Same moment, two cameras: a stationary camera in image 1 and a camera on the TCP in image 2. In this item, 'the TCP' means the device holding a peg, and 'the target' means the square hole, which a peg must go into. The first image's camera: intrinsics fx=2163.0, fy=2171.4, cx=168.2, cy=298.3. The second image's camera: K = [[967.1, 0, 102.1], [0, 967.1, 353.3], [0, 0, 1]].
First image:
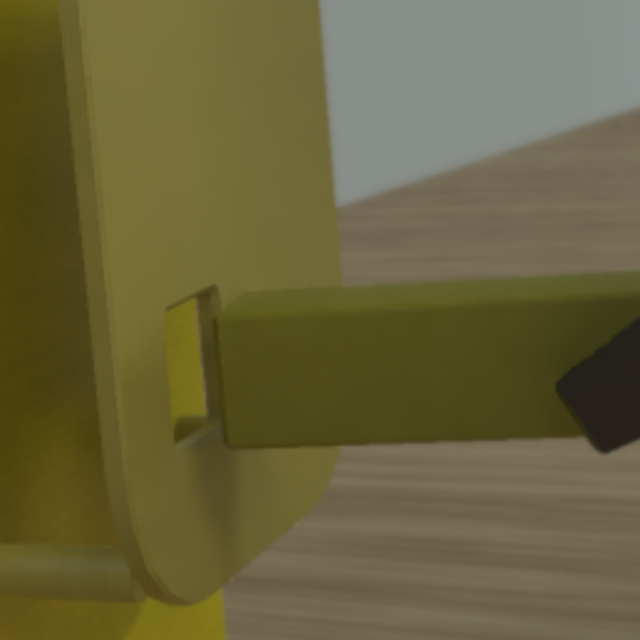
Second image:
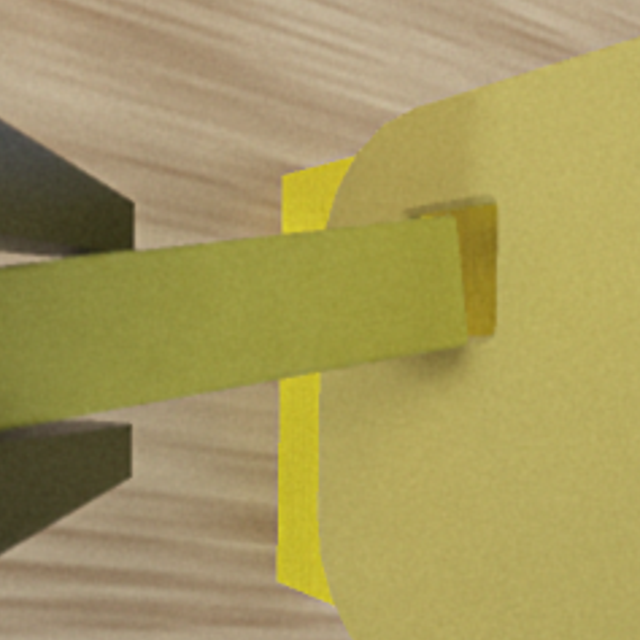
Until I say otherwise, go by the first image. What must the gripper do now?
Swing the peg's back end 8° toward the camera, pivoting on its tip. Shift the peg 1.2 mm toward the camera. Then guide it straight in.
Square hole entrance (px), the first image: (198, 371)
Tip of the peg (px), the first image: (231, 369)
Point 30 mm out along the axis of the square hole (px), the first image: (516, 367)
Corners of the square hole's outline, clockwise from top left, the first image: (165, 315), (216, 289), (228, 423), (178, 456)
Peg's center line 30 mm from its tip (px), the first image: (558, 354)
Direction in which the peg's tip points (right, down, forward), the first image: [-0.97, 0.05, 0.25]
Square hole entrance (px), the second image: (443, 272)
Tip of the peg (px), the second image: (420, 283)
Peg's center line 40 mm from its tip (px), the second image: (50, 337)
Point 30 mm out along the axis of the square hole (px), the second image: (181, 259)
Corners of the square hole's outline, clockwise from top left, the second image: (401, 215), (493, 200), (490, 335), (399, 335)
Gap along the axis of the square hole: 2.8 mm
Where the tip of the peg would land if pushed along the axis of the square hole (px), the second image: (442, 284)
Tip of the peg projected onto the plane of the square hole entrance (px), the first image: (203, 369)

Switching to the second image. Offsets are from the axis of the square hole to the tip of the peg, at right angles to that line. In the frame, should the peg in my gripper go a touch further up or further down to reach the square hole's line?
up

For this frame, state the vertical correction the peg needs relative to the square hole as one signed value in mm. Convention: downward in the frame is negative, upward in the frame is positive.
+1.2 mm
